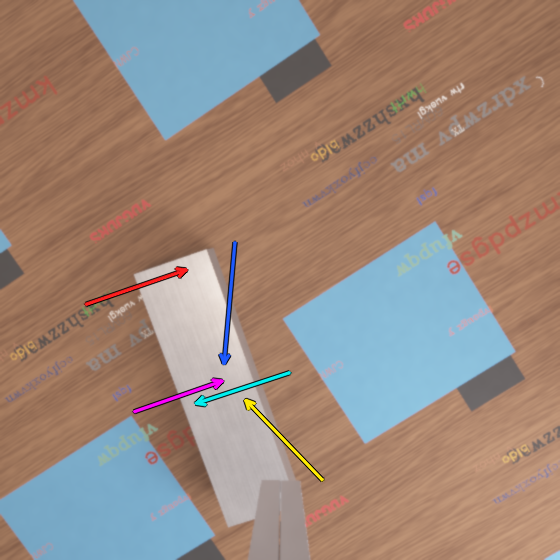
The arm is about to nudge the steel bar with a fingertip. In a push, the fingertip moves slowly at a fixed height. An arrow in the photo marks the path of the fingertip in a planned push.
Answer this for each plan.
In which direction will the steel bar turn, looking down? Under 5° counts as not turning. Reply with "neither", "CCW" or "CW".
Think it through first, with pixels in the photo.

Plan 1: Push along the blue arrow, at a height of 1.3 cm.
Center of mass: [220, 385]
Path: [234, 242] to [224, 363]
Looking along the push, its line passes 0.1 cm left of the center of mass.
The fingertip meets that side 65° from head-on, so it slides along it, and the force ends up right of the center of mass.
That turns it counterclockwise.
Answer: CCW
